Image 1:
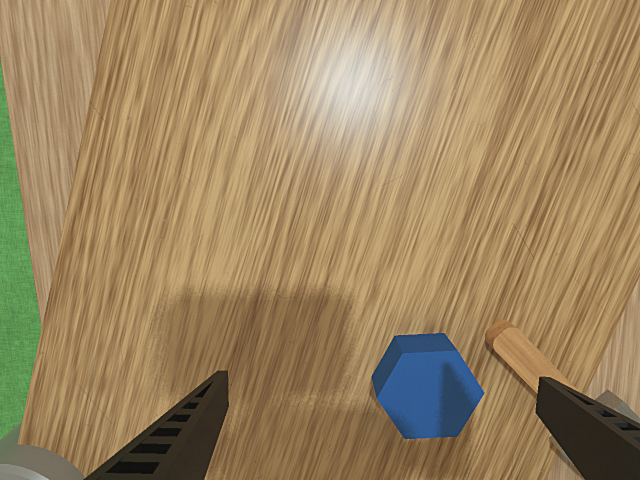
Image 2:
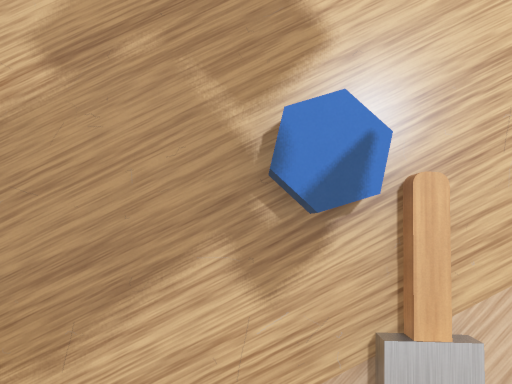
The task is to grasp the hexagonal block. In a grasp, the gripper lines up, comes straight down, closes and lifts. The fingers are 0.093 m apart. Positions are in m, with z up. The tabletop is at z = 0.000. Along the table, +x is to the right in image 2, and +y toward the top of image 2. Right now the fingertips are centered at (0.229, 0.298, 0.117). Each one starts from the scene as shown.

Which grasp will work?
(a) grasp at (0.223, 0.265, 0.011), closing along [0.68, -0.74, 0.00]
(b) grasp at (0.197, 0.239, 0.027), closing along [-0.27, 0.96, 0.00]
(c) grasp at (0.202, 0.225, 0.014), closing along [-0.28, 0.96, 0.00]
(c)

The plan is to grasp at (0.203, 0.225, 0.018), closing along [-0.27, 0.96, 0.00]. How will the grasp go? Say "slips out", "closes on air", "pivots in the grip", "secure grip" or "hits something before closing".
secure grip

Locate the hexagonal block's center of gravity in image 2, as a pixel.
(326, 154)
